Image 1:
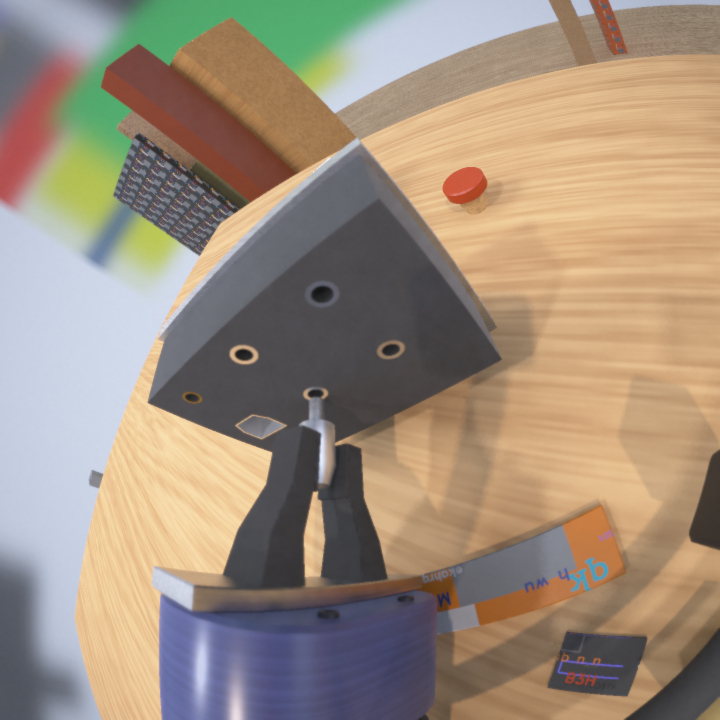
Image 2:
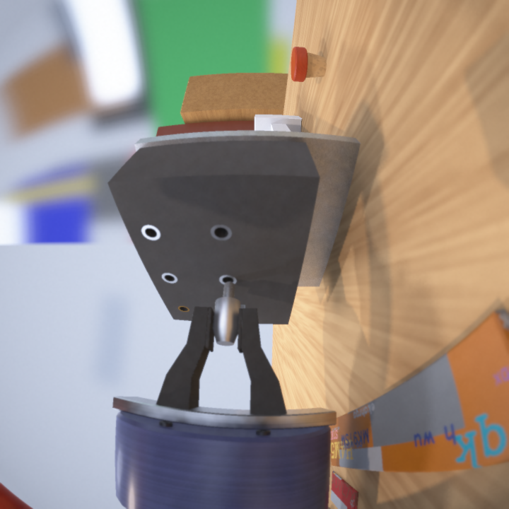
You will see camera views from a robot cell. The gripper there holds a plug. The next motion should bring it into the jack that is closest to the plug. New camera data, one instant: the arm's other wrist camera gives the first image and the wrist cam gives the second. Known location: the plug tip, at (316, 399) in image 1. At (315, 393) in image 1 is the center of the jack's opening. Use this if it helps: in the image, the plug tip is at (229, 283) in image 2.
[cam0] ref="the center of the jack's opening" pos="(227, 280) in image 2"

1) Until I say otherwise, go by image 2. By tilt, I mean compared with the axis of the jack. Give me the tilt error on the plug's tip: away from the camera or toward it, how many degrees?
Toward the camera, 5°

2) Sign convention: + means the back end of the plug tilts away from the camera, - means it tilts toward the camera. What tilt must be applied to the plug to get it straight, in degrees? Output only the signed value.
-5
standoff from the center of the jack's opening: 1.5 mm
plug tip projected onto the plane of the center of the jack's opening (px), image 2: (229, 280)
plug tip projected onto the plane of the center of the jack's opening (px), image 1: (316, 395)
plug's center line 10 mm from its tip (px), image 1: (316, 424)
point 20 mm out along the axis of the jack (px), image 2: (223, 314)
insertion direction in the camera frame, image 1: [-0.13, -0.77, 0.62]

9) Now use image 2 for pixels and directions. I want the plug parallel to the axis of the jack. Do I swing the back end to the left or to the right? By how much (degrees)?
left, 1 degree
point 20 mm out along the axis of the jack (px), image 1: (319, 444)
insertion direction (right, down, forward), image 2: [0.03, -0.74, 0.68]

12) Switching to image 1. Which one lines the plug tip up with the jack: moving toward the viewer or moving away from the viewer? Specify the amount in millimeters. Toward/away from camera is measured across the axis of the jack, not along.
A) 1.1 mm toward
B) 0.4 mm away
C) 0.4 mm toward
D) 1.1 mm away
A
